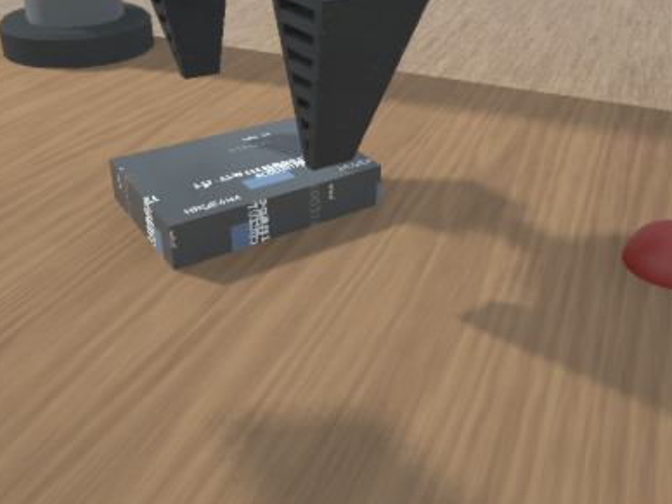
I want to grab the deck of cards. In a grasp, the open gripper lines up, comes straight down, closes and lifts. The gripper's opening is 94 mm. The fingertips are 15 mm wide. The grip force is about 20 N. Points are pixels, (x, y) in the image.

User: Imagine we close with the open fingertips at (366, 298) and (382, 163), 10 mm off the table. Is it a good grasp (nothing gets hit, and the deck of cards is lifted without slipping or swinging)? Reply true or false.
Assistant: false
